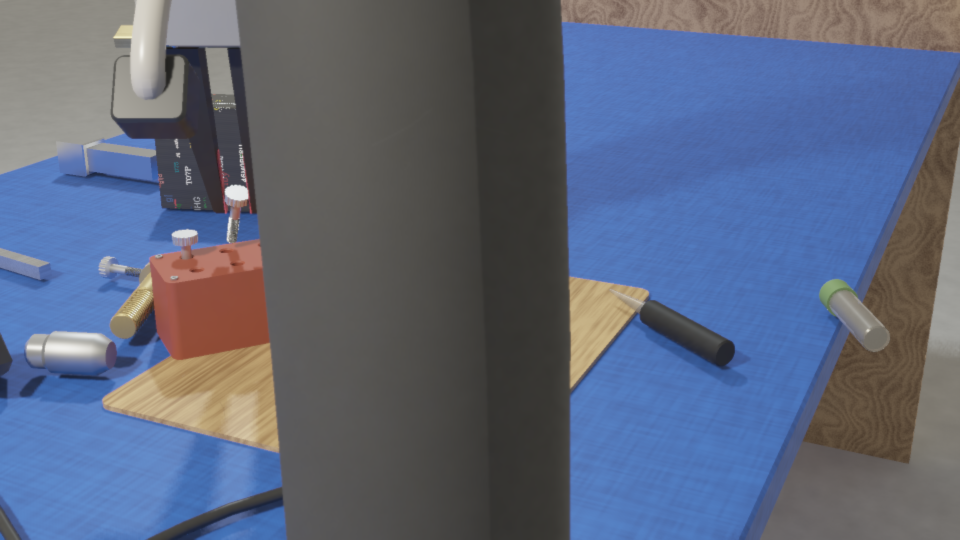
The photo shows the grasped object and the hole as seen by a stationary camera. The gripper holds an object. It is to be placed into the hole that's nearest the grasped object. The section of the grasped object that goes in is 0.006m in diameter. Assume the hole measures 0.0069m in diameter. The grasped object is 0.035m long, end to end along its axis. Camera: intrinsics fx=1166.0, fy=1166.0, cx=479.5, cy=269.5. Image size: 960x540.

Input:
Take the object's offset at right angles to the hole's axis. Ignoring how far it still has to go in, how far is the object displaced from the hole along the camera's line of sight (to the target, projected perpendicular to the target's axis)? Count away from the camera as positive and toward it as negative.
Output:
+3.6 mm
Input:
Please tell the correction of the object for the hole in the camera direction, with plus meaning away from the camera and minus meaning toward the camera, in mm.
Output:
-3.6 mm
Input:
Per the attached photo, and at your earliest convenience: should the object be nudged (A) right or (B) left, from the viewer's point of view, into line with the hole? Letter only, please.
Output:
B
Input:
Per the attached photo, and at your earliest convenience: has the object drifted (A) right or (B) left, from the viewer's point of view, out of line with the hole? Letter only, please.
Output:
A
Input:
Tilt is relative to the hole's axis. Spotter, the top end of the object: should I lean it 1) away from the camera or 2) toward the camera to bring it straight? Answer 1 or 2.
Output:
1
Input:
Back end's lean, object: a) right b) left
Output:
a
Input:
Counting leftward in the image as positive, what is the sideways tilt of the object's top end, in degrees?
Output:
-9°
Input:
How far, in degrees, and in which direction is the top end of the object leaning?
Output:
9° to the right
